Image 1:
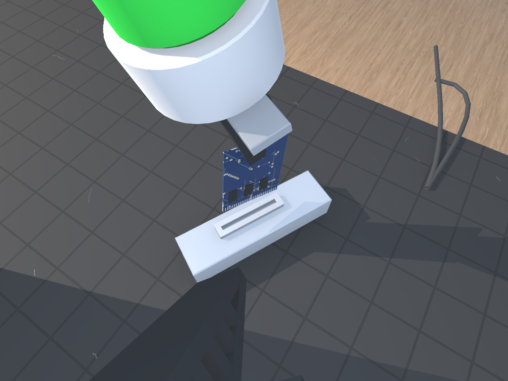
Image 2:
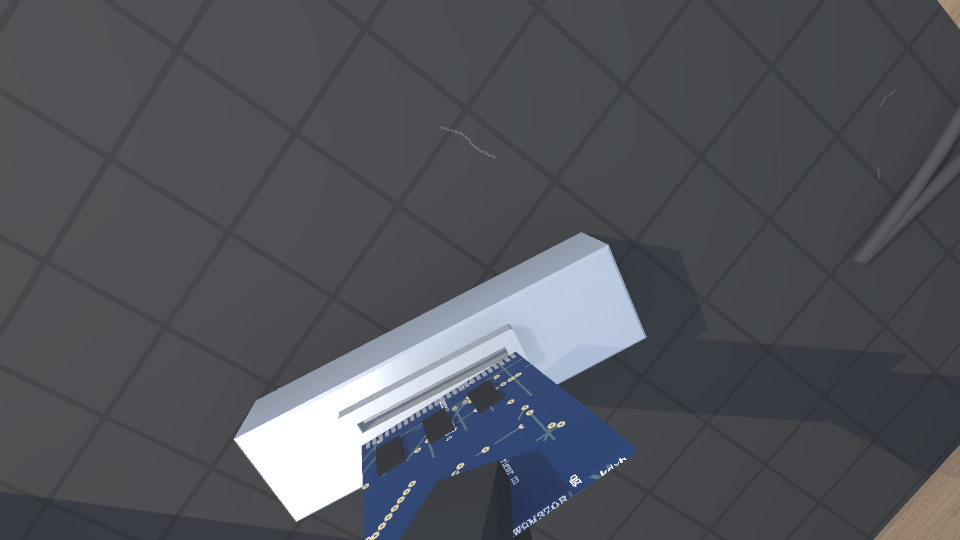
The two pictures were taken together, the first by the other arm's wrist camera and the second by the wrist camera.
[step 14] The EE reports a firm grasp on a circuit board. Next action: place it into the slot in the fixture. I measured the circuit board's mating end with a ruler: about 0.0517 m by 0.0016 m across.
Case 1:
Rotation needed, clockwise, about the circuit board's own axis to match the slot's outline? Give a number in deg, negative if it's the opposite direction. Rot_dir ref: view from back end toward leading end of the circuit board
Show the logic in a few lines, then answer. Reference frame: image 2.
Across its leading end, its midline runs from (364, 446) to (514, 354)
Matched to the slot, that would run from (364, 446) to (515, 355)
So it's rolled about 0°
=> 0
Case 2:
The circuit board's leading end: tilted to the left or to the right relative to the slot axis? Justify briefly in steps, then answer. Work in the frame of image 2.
Leading end at (442, 399)
30 mm back along its center line: (464, 443)
If it were straight, that would be at (452, 462)
The difference has a component of 14.3 px to the right
At about 4.31 px/mm, that's 14.3 / 4.31 = 3.3 mm
Its back end leans asin(3.3 / 30) = 6° that way, so its leading end points to the left
=> left
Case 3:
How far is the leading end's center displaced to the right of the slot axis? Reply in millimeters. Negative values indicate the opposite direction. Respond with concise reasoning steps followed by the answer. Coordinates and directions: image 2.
Leading end at (442, 399), slot at (434, 390)
Gap along the axis ≈ 15.8 mm
Pushed straight in, it lands at (438, 375)
Its miss has a component of 6.0 px to the right
Scale that way ≈ 3.11 px/mm
Offset = 6.0 / 3.11 = 1.9 mm
=> +1.9
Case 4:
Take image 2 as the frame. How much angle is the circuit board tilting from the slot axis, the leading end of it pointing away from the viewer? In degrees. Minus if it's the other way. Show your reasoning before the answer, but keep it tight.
If it were straight, the circuit board would be seen about 29° from end-on
It's seen about 22° from end-on
Its back end leans 29 - 22 = 7° toward the viewer, so its leading end points away from the viewer
=> +7
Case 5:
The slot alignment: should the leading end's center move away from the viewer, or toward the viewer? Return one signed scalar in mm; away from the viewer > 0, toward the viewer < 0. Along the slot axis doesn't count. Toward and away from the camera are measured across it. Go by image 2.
+5.1
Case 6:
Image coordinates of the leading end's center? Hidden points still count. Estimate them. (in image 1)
(250, 199)
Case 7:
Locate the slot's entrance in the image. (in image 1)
(249, 213)
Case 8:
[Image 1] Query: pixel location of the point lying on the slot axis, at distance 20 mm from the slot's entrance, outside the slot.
(249, 202)
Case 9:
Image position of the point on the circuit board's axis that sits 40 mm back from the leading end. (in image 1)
(254, 166)
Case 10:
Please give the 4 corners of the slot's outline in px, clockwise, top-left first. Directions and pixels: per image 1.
(221, 226), (274, 198), (276, 201), (223, 229)
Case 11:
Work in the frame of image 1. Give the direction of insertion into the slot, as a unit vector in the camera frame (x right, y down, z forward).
[0.01, 0.51, 0.86]
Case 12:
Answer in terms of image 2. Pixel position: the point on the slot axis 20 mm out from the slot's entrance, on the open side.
(438, 423)
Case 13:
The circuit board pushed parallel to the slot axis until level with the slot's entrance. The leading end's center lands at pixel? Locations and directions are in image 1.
(250, 208)
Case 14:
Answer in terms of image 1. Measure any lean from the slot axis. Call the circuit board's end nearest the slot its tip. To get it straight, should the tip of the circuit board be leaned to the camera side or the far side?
Lean it 9° to the far side.
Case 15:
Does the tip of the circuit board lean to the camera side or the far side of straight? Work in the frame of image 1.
It leans to the camera side, by 9°.
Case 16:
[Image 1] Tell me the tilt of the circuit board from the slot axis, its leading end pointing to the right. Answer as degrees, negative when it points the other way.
-5
